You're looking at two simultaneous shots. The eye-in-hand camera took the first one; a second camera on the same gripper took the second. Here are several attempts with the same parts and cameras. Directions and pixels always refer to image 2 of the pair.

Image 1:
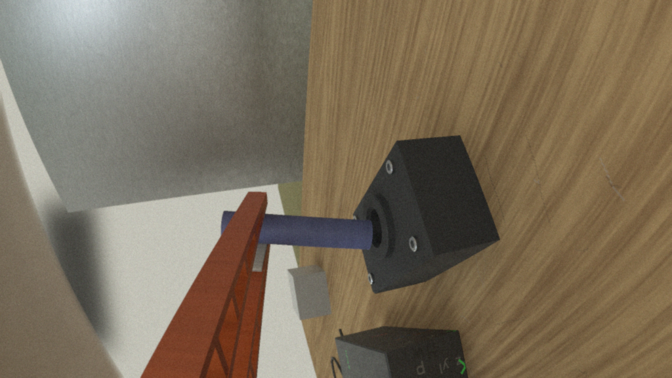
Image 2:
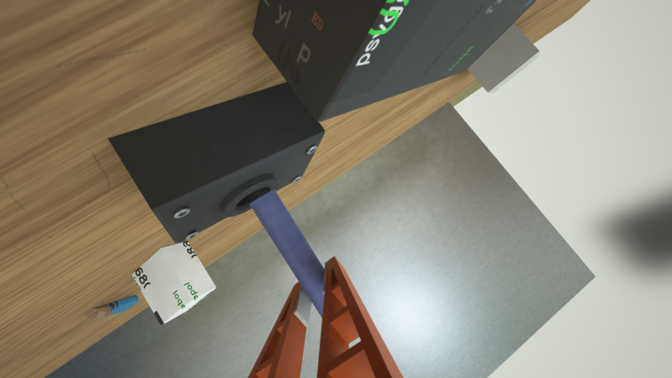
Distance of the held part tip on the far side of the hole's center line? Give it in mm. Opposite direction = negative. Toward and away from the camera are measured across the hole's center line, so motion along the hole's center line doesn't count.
-0.9
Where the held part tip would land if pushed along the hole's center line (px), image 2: x=259, y=193
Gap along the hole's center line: 1.3 mm

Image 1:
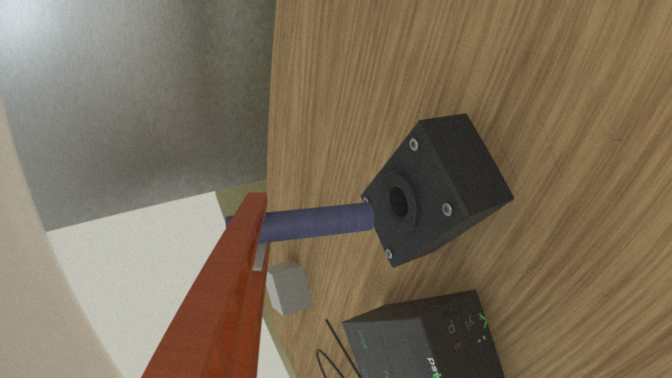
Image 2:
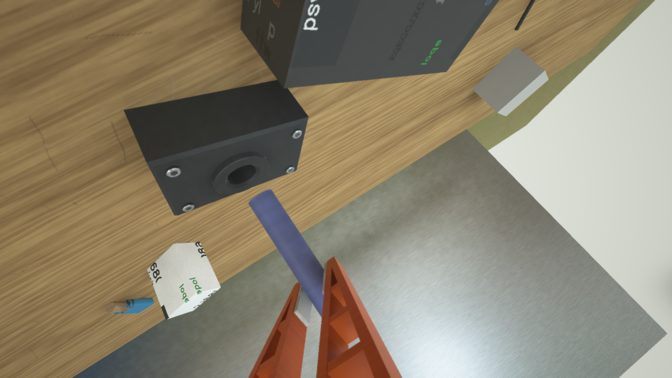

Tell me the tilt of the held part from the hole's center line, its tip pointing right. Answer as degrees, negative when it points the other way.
-3

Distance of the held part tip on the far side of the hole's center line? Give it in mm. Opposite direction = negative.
-1.2
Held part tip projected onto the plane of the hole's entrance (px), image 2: x=246, y=173
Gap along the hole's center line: 11.5 mm

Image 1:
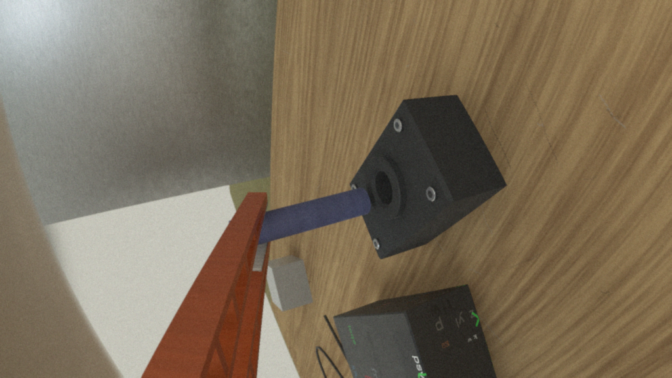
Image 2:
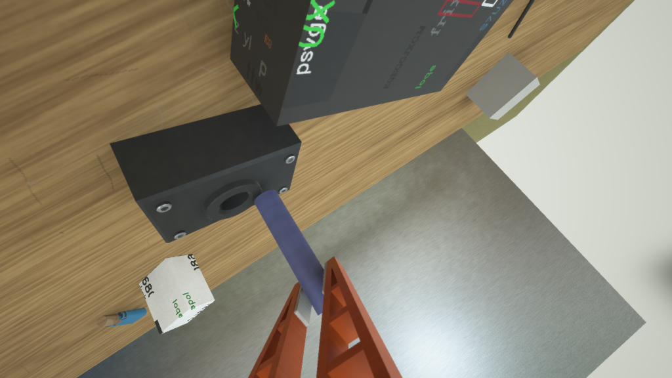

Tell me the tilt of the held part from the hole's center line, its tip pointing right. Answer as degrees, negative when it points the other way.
1

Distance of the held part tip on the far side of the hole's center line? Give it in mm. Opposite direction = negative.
3.8
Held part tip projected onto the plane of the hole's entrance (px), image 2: x=262, y=193
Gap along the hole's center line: 2.3 mm

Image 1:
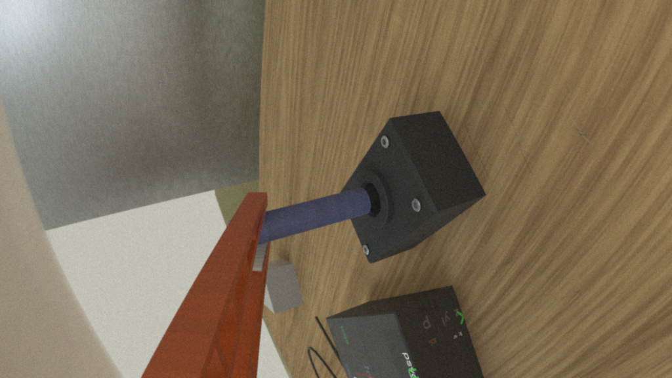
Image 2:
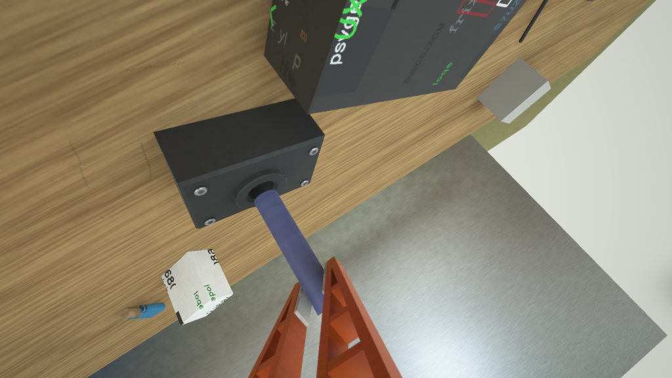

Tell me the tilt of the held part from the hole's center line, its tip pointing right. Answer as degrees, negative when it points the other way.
0

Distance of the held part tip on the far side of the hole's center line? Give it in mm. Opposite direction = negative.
0.0
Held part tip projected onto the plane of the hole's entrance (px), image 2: x=262, y=192
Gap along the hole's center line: 2.9 mm

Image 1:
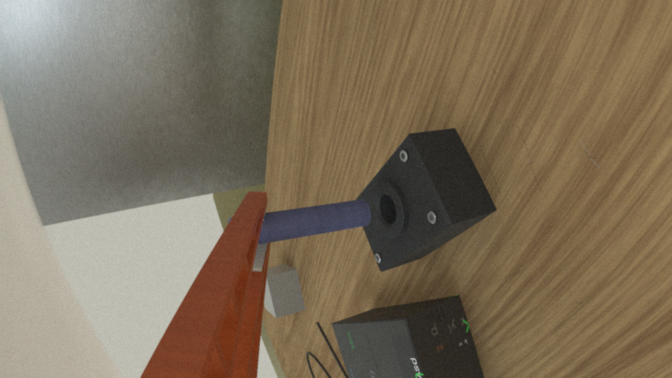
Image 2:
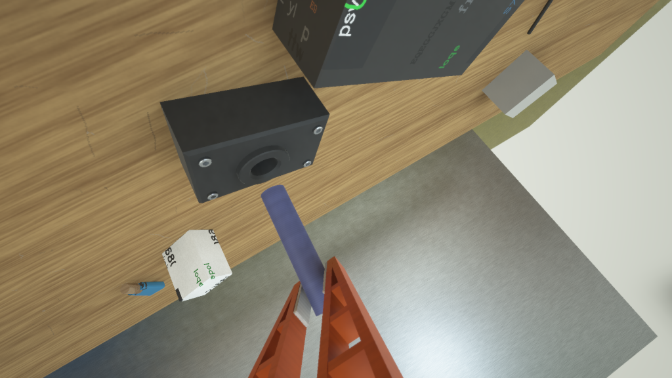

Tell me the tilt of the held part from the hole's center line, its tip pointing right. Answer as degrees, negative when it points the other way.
3

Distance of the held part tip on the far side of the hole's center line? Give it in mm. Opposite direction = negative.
-0.2
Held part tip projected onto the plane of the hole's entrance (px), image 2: x=261, y=170
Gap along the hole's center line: 10.5 mm
